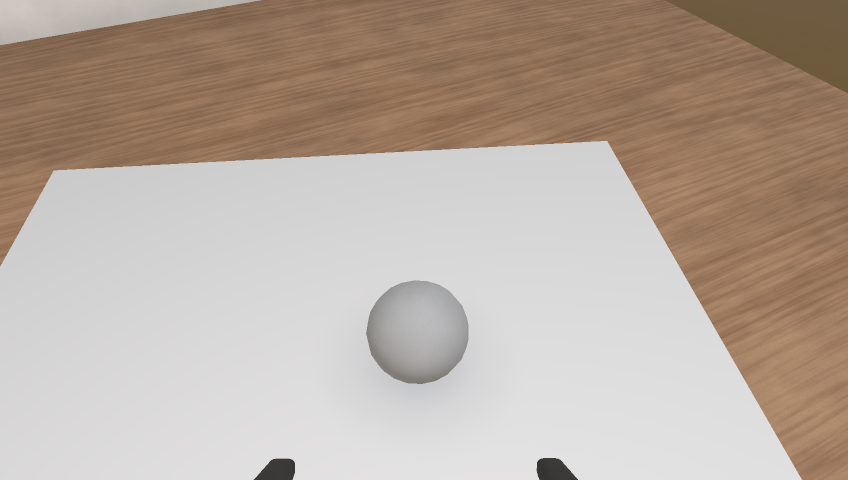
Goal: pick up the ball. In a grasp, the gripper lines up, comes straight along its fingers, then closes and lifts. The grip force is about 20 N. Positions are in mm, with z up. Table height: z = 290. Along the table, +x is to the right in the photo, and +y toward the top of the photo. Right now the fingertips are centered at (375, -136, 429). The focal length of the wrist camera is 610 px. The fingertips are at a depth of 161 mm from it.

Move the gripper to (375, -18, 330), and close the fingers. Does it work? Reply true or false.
false

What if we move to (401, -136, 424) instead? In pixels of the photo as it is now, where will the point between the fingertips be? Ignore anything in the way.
(514, 477)
